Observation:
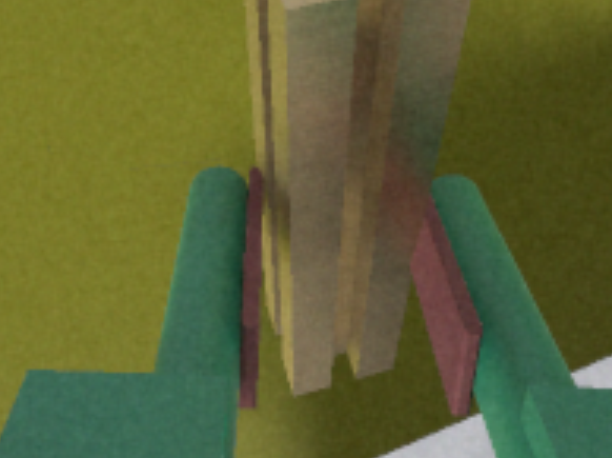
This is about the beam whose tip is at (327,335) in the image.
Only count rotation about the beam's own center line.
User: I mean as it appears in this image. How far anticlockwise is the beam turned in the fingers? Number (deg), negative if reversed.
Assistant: 16
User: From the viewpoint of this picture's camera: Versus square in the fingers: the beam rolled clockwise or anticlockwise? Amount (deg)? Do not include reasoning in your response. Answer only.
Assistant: 16 deg anticlockwise
